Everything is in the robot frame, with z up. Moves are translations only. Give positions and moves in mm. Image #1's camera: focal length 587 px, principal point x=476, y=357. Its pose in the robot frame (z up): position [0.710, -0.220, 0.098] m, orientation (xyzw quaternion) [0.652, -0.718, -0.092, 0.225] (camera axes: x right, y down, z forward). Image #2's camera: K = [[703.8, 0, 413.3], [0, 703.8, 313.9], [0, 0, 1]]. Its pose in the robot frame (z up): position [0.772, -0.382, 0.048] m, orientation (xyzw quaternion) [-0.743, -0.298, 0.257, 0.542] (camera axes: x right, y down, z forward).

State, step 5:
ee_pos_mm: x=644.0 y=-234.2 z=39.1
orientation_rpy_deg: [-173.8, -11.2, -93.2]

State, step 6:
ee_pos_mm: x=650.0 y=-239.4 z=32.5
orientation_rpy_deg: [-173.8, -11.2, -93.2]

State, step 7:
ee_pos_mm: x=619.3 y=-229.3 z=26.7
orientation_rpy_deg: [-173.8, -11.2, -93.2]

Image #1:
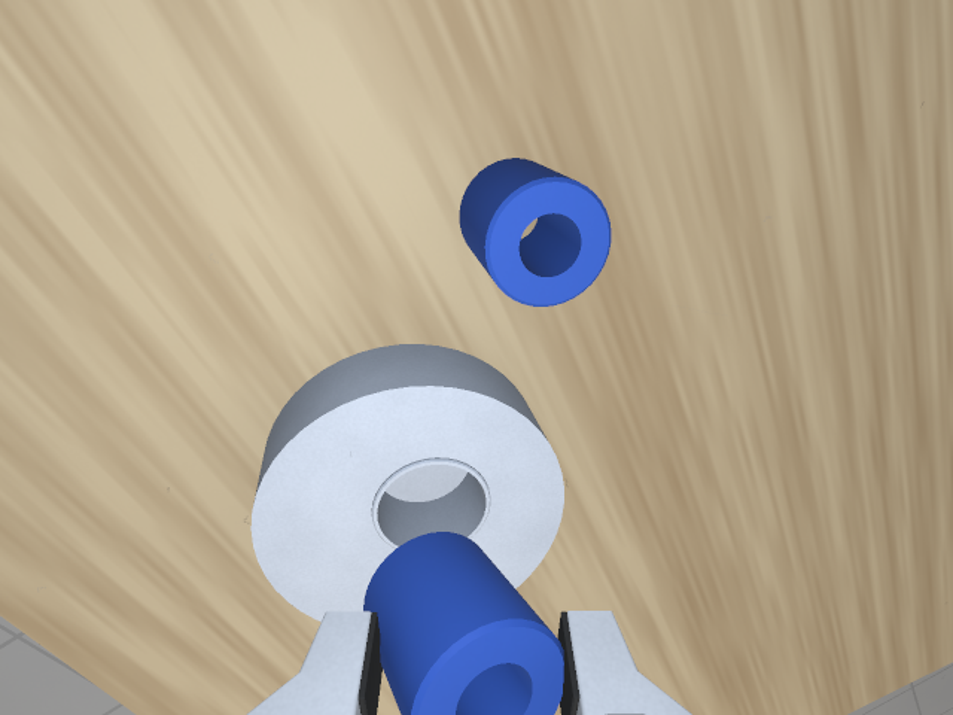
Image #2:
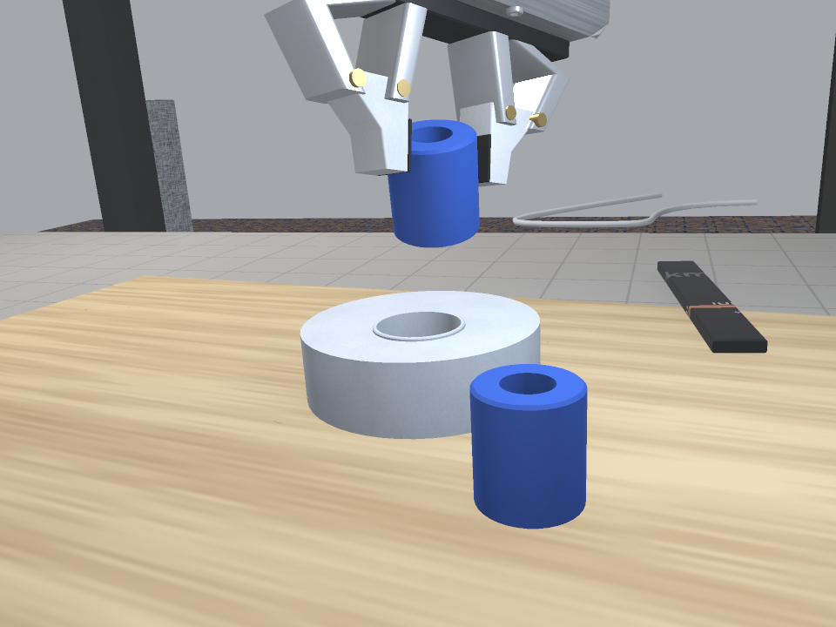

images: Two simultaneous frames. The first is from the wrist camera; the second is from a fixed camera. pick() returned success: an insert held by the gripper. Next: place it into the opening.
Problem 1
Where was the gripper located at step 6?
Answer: x=650.0 y=-239.4 z=32.5

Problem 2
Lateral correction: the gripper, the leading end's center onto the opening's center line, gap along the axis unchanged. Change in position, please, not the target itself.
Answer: x=-6.1 y=-4.6 z=0.0
